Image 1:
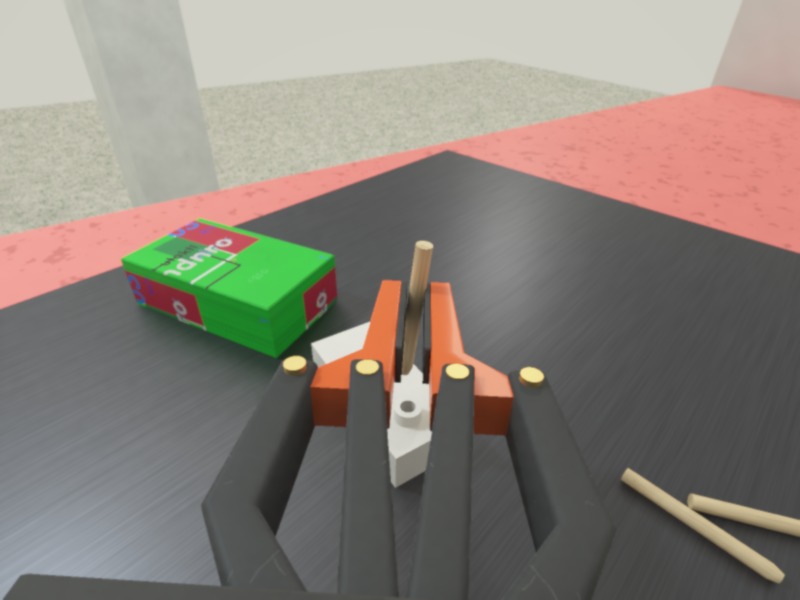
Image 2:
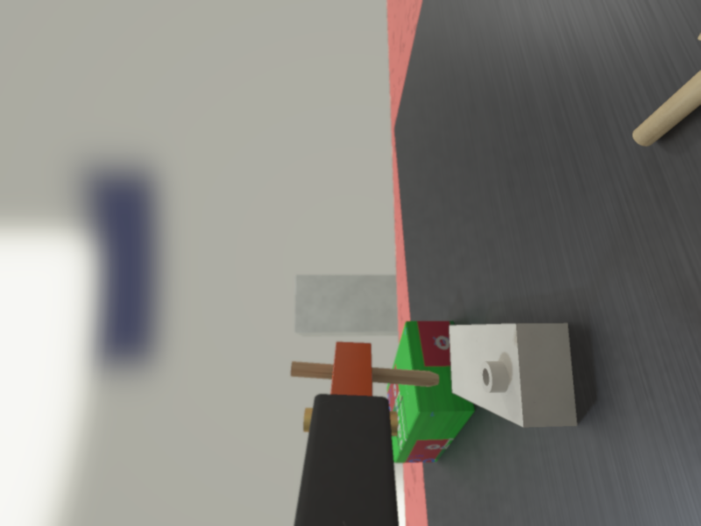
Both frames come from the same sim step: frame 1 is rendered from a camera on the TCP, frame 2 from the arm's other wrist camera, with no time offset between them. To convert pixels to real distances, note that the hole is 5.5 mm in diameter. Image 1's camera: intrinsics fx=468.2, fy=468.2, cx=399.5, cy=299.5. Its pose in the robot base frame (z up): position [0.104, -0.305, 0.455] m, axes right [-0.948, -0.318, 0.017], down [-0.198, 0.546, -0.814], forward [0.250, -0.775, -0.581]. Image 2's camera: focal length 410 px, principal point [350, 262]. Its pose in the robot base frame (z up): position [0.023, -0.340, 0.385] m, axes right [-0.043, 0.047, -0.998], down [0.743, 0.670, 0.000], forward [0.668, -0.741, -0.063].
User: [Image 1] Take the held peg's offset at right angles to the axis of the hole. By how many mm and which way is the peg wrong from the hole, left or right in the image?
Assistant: 1.5 mm left
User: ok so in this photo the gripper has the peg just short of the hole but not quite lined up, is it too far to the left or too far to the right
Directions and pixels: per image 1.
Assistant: too far to the left
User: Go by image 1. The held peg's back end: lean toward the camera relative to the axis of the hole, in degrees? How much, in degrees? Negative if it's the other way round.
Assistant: -1
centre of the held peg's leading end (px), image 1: [404, 372]
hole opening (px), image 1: [407, 406]
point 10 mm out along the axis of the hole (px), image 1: [408, 385]
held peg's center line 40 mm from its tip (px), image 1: [421, 264]
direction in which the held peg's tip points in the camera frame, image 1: [-0.11, 0.82, 0.56]
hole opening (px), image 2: [485, 376]
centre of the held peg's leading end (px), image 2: [437, 379]
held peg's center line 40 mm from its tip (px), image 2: [310, 370]
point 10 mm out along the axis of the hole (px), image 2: [454, 377]
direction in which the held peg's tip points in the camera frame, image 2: [0.99, 0.09, 0.08]
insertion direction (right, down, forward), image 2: [1.00, 0.00, 0.06]
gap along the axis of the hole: 15.0 mm
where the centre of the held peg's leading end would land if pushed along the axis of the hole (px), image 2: [484, 378]
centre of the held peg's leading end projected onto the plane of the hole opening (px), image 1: [403, 404]
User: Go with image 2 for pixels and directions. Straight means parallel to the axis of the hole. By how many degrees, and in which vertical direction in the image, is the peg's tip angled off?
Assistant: 5° down
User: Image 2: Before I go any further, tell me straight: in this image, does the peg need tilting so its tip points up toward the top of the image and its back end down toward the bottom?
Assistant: Yes
